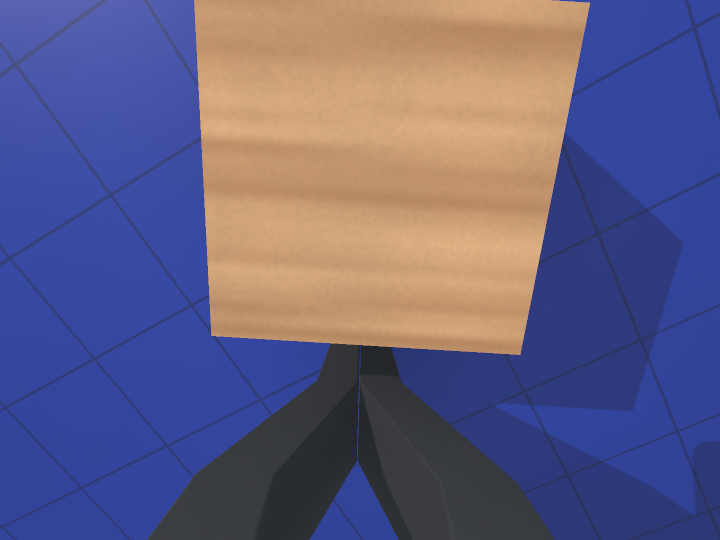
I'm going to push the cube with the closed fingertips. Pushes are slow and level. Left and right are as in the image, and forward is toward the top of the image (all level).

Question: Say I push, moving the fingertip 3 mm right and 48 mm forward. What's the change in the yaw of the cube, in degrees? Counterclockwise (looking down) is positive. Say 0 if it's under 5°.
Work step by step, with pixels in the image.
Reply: The push goes from [359, 371] to [371, 187].
In the image, it goes mostly up.
The center of mass is at [374, 172]. Projected to the push's height, it's at [373, 165].
The push's line passes through the center of mass.
Pushing up, through the center of mass, slides it with almost no turn.
Answer: 0
